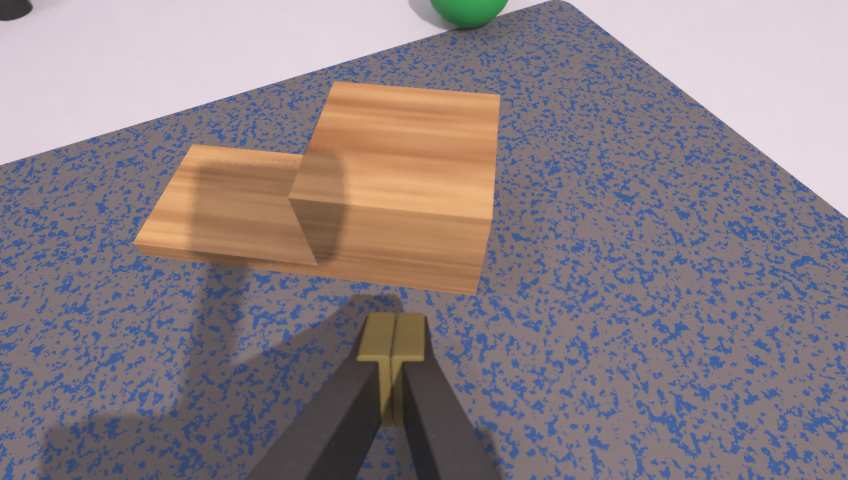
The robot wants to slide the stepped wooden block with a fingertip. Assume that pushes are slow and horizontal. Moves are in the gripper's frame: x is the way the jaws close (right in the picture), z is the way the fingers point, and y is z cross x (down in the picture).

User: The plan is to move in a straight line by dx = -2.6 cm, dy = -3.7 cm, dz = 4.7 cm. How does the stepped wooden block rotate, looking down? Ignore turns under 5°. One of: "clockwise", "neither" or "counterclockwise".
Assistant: clockwise
